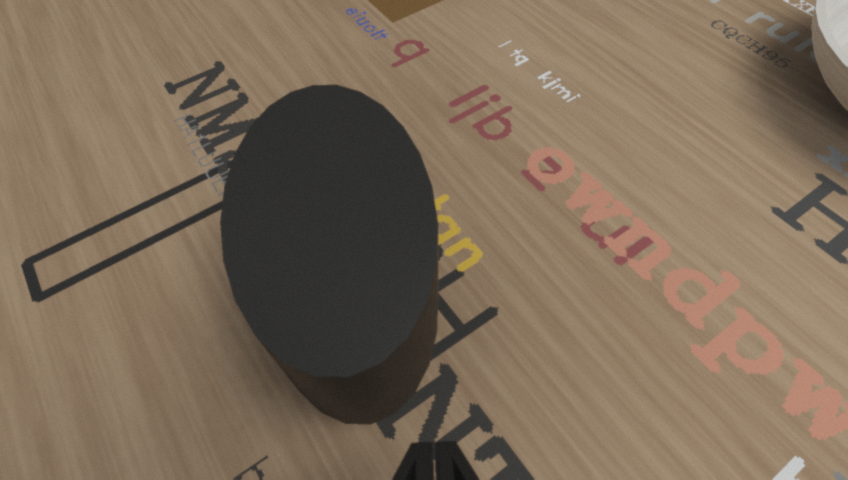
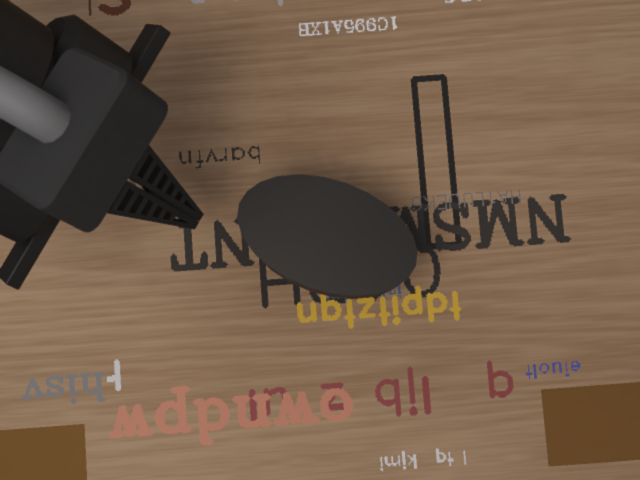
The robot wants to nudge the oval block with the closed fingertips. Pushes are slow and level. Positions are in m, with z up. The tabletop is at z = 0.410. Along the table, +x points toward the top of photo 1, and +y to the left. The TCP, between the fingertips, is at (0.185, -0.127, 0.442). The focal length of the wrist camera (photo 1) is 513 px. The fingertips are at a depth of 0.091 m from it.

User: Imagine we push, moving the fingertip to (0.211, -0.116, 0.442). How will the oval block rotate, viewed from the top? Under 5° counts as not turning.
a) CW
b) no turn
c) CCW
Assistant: b

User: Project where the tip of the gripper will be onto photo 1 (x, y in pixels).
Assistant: (377, 326)

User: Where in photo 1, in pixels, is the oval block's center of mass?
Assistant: (341, 247)
